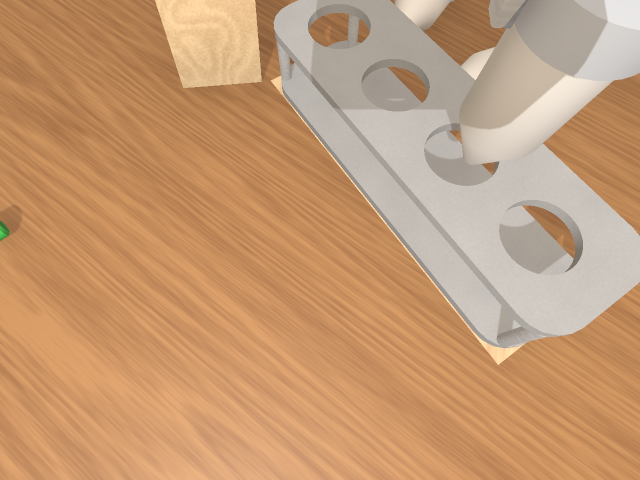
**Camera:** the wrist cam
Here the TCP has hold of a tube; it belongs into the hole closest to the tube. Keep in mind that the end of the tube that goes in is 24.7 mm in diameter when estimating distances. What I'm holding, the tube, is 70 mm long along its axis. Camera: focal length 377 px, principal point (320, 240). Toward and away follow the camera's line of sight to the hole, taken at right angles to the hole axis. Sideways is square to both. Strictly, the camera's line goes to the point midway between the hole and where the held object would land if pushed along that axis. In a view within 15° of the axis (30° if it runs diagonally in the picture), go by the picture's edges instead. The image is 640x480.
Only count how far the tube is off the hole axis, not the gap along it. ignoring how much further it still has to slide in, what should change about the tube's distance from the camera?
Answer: make it farther
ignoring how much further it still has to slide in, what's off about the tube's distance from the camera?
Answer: it's too close
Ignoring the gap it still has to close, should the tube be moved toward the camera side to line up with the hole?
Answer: No
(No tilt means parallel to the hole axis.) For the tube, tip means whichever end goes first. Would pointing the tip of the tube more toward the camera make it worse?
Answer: No
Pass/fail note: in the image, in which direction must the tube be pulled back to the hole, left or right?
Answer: Left
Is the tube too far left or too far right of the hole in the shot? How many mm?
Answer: Right, 3.7 mm
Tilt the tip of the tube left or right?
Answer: Right
